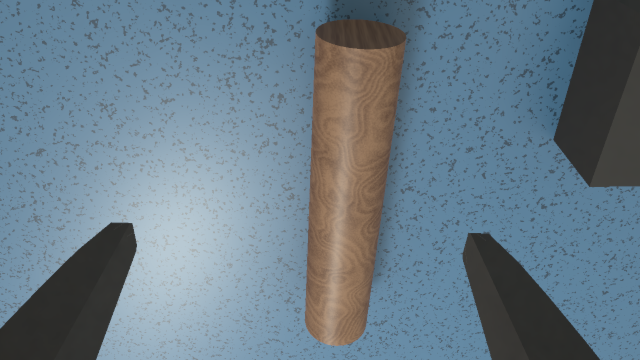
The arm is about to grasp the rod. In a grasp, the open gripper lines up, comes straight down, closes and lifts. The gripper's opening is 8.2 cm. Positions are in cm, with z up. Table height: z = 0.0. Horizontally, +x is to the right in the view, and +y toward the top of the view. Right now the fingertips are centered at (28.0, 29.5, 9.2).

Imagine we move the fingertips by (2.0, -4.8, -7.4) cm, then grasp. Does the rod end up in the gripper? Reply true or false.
true
